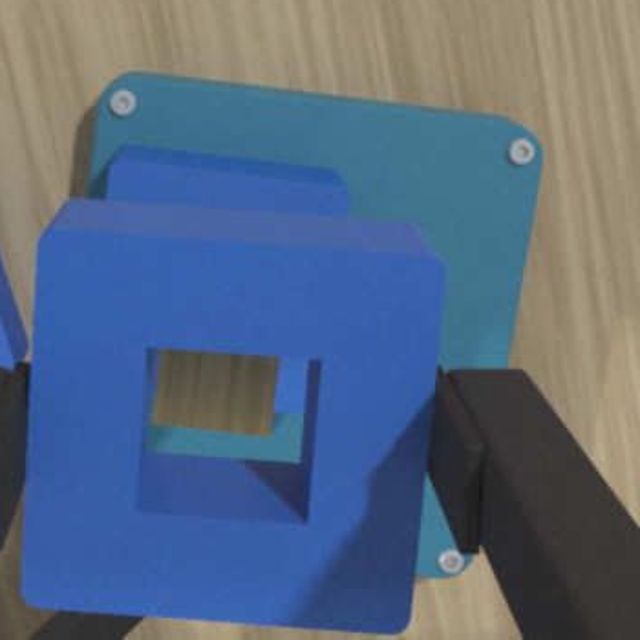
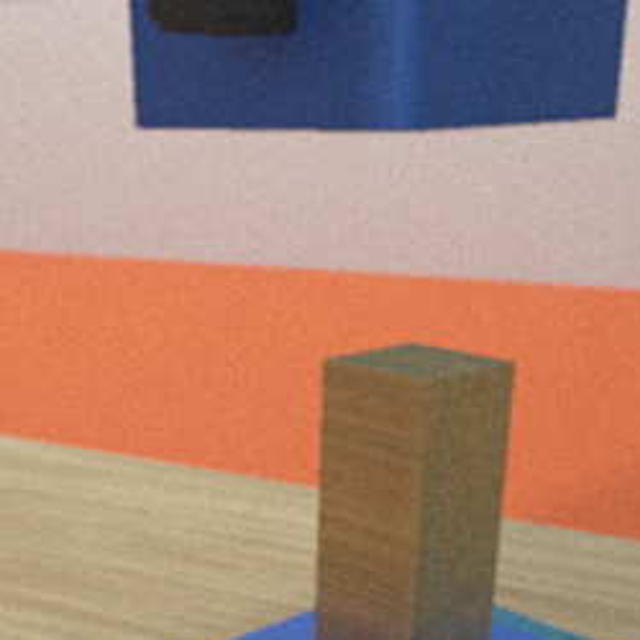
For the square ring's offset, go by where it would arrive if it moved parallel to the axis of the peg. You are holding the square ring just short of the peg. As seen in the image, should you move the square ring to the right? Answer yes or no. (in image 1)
No
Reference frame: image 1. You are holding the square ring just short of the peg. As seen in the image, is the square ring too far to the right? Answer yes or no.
Yes
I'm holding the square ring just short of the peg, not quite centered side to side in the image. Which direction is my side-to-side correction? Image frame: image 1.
Leftward.
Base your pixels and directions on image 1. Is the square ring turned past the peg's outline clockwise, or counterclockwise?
counterclockwise
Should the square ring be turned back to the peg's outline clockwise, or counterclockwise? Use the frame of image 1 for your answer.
clockwise
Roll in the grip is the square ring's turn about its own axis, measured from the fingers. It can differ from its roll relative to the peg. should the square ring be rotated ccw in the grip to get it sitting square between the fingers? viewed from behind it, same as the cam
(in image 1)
yes
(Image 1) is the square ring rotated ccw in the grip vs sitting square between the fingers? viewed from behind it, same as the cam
no
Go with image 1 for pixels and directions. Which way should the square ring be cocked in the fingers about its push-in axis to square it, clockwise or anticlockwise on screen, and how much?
anticlockwise, 4°
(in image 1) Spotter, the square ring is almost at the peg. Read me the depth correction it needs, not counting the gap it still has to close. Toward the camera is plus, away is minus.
-10.1 mm
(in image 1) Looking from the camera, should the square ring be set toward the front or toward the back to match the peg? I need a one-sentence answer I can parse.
It should be set toward the back.
